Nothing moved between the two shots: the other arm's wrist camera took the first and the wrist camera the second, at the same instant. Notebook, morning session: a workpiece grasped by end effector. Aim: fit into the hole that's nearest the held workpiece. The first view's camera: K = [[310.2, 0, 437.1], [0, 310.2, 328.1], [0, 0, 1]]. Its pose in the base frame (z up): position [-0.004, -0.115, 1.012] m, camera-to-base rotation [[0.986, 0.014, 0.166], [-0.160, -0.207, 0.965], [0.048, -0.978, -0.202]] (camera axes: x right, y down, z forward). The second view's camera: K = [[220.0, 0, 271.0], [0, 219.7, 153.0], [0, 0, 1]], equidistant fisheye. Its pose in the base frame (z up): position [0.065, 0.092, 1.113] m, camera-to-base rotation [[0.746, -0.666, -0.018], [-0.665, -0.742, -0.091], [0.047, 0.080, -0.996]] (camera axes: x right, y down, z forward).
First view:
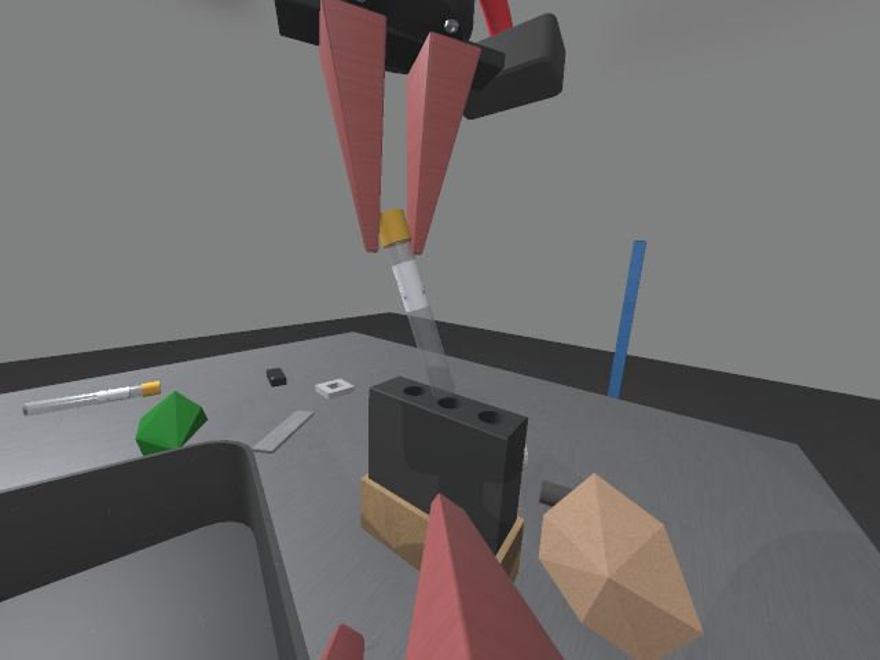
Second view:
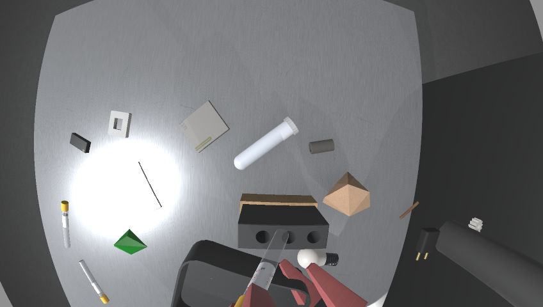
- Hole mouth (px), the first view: (450, 403)
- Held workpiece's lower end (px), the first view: (444, 393)
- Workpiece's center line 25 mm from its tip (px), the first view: (429, 344)
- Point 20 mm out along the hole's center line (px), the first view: (452, 361)
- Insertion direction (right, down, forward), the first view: [-0.05, 0.98, 0.20]
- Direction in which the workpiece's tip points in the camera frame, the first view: [0.29, 0.95, 0.14]
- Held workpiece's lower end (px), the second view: (282, 234)
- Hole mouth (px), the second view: (288, 237)
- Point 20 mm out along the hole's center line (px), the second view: (292, 249)
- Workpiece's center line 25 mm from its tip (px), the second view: (274, 252)
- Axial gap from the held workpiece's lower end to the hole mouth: 1.9 mm
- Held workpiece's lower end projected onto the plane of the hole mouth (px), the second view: (282, 233)
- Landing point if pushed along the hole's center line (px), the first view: (444, 396)

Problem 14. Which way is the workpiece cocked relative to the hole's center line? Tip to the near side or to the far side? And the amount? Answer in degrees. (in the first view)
2 degrees to the near side

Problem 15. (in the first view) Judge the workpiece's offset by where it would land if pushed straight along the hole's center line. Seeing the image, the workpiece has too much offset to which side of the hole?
The left

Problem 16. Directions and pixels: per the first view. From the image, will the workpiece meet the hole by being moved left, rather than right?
No

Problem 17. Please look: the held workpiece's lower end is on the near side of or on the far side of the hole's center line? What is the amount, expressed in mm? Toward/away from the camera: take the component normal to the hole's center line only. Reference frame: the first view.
6.5 mm to the far side

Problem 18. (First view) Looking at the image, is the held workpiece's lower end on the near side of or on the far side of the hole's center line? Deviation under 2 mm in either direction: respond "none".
Far side

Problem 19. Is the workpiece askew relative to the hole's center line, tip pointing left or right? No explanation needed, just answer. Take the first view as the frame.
Right

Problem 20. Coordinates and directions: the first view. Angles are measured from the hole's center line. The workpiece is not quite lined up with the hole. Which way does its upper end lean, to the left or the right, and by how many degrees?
To the left, 20°

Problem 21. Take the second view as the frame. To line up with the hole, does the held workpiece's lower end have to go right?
Yes

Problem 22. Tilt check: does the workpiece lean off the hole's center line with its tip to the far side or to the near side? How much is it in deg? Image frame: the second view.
4 degrees to the near side
